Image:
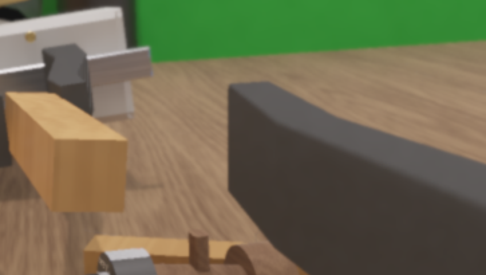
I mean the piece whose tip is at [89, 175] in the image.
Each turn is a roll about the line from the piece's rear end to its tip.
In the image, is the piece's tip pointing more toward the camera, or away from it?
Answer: Toward
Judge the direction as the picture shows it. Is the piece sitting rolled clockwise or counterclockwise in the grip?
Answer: Clockwise
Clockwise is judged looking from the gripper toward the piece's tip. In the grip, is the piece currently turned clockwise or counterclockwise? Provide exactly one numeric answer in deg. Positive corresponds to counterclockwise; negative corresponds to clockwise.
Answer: 10
